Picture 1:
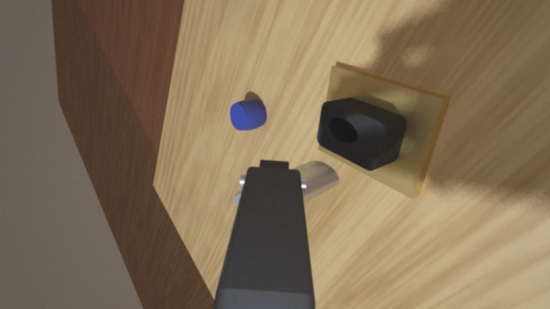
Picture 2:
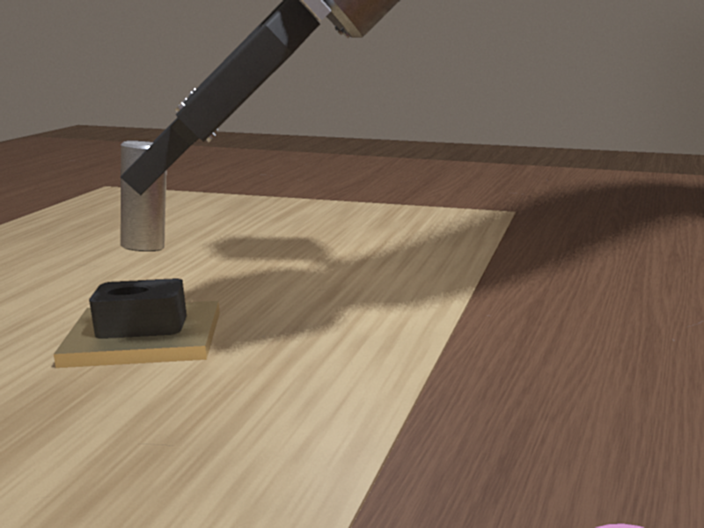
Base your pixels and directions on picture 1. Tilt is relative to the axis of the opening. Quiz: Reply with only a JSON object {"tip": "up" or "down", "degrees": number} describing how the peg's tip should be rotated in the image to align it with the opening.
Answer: {"tip": "down", "degrees": 3.2}
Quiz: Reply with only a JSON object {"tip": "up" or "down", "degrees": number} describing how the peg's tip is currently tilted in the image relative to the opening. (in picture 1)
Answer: {"tip": "up", "degrees": 3.2}
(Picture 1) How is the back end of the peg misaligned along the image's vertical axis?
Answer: Tilted down
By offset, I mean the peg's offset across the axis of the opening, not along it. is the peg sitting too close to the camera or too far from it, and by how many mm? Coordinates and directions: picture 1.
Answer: too close to the camera, 3 mm
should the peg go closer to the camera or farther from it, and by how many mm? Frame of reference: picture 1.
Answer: farther from the camera, 3 mm
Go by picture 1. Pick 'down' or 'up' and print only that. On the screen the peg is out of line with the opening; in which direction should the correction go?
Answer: up
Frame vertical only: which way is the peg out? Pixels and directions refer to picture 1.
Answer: Toward the bottom
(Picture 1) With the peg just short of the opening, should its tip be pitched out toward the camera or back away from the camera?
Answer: Out toward the camera
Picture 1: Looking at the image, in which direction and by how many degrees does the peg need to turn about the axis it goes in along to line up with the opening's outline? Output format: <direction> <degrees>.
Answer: clockwise 2.7
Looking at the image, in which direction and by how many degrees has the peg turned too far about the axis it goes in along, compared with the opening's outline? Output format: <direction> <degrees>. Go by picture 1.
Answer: counterclockwise 2.7
